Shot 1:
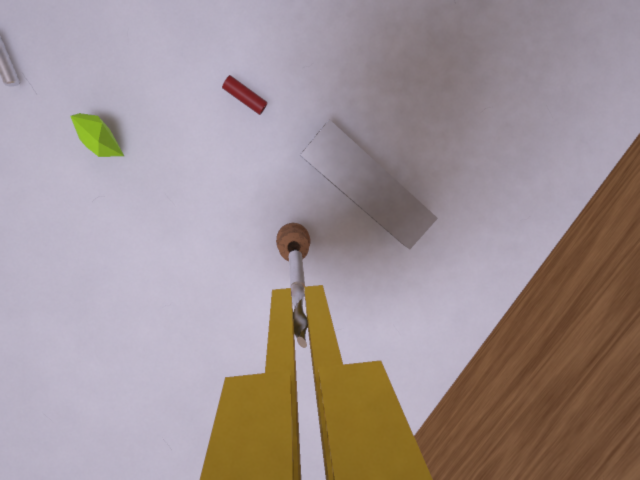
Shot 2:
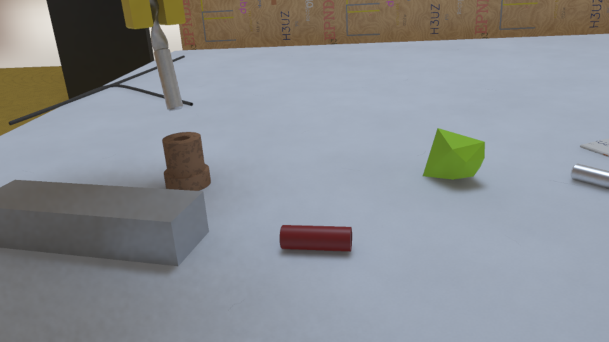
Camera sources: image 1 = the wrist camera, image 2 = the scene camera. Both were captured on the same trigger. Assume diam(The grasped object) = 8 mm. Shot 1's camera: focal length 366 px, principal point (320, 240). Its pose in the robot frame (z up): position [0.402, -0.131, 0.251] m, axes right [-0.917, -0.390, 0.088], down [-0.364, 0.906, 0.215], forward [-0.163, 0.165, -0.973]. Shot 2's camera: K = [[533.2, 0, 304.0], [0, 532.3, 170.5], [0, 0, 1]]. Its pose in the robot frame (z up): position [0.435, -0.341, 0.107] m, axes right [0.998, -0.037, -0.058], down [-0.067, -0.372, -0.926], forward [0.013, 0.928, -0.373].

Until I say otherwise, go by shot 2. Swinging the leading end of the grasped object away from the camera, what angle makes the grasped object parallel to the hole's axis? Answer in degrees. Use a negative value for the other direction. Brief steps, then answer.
If it were straight, the grasped object would be seen about 76° from end-on
It's seen about 96° from end-on
Its back end leans 96 - 76 = 20° further from the camera, so its leading end points nearer to the camera
Final answer: 20
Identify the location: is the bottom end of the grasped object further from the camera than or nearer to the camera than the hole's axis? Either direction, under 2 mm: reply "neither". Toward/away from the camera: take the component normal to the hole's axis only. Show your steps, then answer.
Shot 2: leading end at (175, 109), hole at (181, 137)
Shot 1: leading end at (295, 255), hole at (293, 247)
Let g be the gap along the axis, d the offset away from shot 2's camera, and s the offset to the right in shot 2
s ≈ -0.8 mm
In shot 2 it looks 14.2 mm out along the axis: 0.96 g + 0.29 d = 14.2
In shot 1 it looks 4.6 mm out along the axis: 0.24 g + 0.94 d - 0.23 s = 4.6
Solving: g = 14.5 mm, d = 1.0 mm
Final answer: neither
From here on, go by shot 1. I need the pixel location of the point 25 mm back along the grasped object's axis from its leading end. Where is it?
(297, 282)
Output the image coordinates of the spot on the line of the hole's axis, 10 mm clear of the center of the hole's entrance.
(294, 251)
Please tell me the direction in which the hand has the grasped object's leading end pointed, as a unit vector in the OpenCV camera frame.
[-0.10, -0.54, 0.84]
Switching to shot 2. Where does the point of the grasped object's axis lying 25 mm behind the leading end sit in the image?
(163, 60)
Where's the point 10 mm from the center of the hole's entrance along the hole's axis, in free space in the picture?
(178, 118)
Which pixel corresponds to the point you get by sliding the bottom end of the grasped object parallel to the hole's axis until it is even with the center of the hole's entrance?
(179, 137)
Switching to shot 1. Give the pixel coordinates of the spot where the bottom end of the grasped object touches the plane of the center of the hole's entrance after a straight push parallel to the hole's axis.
(294, 249)
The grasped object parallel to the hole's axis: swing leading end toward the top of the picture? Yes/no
No
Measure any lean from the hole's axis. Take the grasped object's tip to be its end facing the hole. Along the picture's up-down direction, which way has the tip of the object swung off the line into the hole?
Upward
